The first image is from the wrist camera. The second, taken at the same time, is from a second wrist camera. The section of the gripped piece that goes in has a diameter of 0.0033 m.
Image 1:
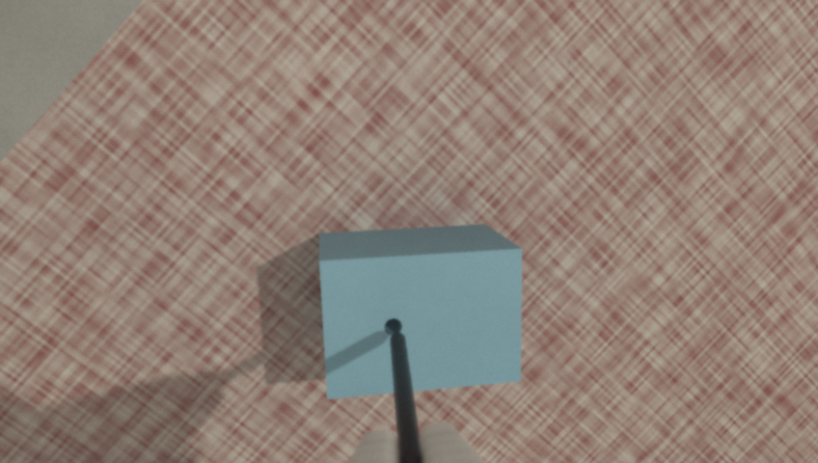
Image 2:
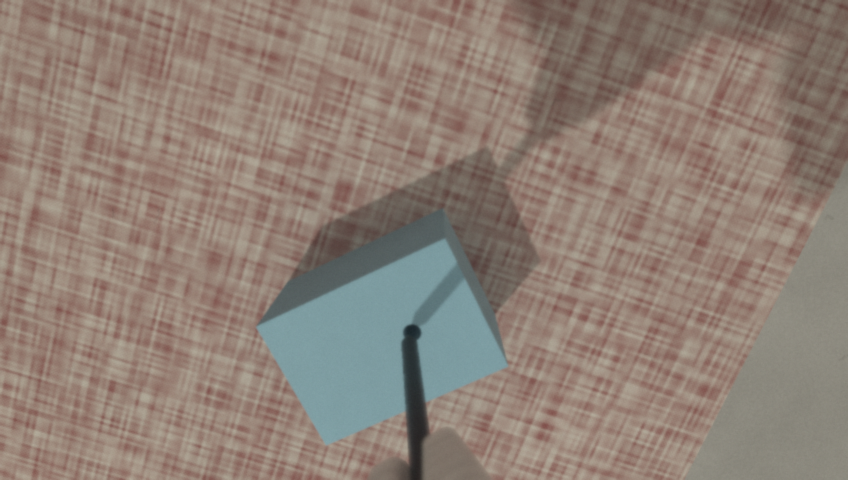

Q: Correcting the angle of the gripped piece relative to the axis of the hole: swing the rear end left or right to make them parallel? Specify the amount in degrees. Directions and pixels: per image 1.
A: 5° right
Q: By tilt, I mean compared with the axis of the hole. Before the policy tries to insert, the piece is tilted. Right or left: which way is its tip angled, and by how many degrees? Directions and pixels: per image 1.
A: Right, 5 degrees
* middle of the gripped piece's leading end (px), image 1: (396, 331)
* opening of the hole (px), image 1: (393, 326)
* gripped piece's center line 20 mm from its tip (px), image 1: (401, 370)
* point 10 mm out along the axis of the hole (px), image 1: (399, 343)
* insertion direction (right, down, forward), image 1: [-0.15, -0.19, 0.97]
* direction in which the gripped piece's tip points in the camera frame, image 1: [-0.06, -0.20, 0.98]
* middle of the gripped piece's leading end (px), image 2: (408, 335)
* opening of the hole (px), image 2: (412, 332)
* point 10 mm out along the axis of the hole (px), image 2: (410, 352)
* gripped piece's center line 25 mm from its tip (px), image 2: (413, 386)
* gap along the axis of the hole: 2 mm
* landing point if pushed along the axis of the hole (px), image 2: (408, 332)
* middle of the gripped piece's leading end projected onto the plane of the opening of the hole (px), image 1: (395, 328)
